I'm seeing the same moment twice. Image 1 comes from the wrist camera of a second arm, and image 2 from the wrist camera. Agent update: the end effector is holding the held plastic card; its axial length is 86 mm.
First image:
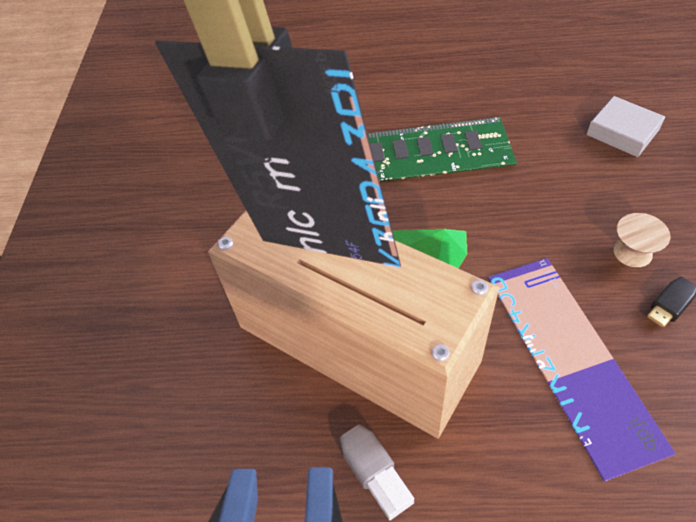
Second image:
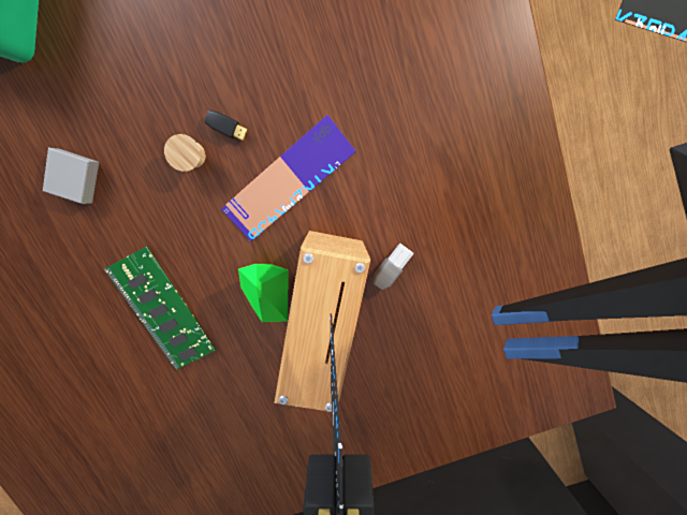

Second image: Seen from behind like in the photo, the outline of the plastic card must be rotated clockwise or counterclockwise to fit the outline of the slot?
clockwise
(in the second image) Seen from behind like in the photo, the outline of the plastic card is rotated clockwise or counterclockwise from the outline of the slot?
counterclockwise
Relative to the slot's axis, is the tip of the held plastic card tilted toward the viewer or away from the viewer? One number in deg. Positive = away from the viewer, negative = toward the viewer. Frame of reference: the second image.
-7.8
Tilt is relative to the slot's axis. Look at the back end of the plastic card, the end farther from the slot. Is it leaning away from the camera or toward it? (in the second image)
Away
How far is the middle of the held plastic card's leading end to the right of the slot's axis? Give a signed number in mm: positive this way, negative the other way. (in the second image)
-1.7
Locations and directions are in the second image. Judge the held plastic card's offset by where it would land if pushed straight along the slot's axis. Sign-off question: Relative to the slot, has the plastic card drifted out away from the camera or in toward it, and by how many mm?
Out away from the camera, 11.0 mm
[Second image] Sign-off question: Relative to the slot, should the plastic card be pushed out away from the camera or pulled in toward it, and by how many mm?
In toward the camera, 11.0 mm
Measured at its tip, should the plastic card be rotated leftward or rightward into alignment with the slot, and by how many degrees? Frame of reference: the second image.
Rightward, 3.0°
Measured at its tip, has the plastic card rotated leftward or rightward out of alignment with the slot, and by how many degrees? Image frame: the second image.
Leftward, 3.0°
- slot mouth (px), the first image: (358, 291)
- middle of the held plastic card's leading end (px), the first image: (329, 253)
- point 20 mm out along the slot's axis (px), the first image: (355, 259)
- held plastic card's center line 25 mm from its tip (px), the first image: (310, 207)
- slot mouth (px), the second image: (334, 324)
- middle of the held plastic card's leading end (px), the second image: (331, 354)
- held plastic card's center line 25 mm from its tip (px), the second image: (333, 386)
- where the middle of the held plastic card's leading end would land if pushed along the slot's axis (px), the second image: (331, 340)
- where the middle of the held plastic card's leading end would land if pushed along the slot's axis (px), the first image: (333, 278)
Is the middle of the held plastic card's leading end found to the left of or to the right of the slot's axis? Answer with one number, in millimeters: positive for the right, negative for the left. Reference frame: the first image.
-8.8
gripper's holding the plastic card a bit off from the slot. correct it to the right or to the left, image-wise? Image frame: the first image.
to the right
